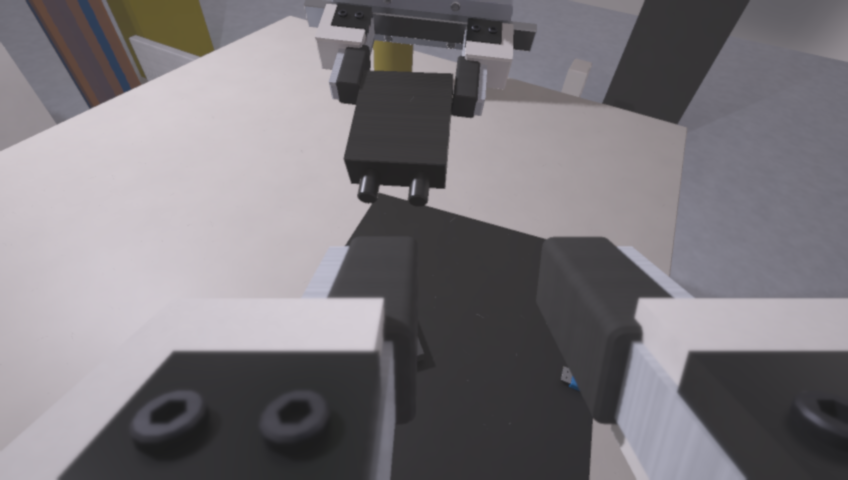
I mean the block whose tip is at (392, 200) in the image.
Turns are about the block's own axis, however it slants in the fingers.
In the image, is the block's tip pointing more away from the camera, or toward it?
Toward
